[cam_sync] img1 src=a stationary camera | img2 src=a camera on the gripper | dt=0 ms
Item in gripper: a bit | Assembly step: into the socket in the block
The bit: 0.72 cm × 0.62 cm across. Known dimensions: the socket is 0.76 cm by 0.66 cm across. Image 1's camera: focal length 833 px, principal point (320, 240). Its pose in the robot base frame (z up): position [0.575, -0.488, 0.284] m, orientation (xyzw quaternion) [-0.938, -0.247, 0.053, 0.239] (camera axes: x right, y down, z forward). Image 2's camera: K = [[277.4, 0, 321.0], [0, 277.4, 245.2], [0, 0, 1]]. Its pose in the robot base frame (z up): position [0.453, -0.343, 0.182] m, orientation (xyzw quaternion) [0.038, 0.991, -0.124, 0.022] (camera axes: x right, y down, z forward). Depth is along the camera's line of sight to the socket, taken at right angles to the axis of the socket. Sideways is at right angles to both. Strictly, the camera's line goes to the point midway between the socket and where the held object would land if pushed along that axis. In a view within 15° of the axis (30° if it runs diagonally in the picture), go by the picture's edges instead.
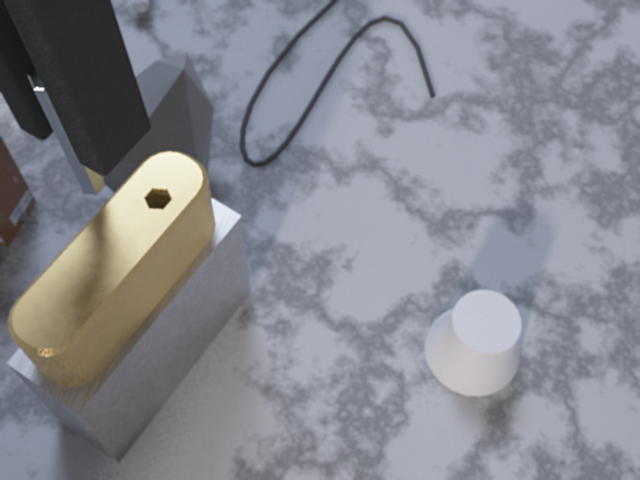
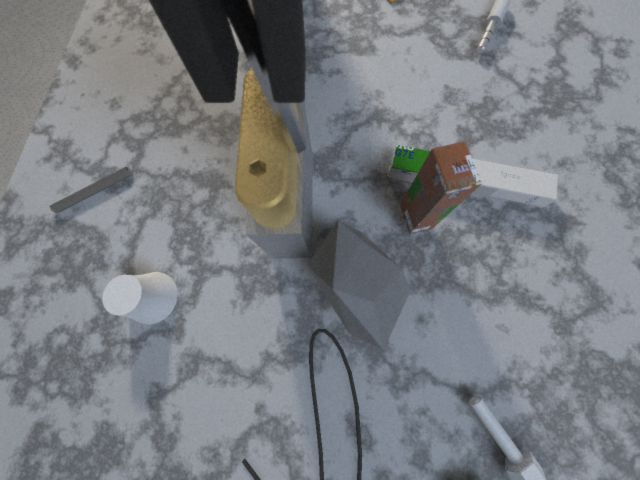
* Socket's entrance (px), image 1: (158, 198)
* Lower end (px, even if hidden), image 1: (92, 184)
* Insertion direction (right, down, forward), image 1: [-0.02, 0.47, 0.88]
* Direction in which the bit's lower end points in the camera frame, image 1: [-0.09, 0.31, 0.95]
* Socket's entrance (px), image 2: (257, 167)
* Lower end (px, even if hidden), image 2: (299, 147)
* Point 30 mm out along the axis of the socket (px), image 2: (229, 115)
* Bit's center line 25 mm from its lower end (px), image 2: (276, 93)
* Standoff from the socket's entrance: 2.1 mm
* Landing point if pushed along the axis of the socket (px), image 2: (299, 150)
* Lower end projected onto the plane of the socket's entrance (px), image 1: (94, 188)
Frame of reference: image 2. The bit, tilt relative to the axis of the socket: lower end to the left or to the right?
Right
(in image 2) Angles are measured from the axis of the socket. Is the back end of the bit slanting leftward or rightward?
It slants leftward.
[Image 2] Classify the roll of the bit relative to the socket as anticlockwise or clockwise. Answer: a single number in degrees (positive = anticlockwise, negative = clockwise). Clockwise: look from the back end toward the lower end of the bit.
0
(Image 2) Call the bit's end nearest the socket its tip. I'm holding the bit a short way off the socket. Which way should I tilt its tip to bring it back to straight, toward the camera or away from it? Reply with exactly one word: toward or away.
away
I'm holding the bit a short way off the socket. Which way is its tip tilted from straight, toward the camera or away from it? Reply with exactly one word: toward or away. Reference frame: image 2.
toward
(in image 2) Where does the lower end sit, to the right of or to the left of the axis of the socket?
Right
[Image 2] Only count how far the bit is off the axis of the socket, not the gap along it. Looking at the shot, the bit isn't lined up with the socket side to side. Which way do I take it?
Left
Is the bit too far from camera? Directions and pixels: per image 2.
Yes
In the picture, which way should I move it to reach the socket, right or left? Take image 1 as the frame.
right
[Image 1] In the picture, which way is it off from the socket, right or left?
left
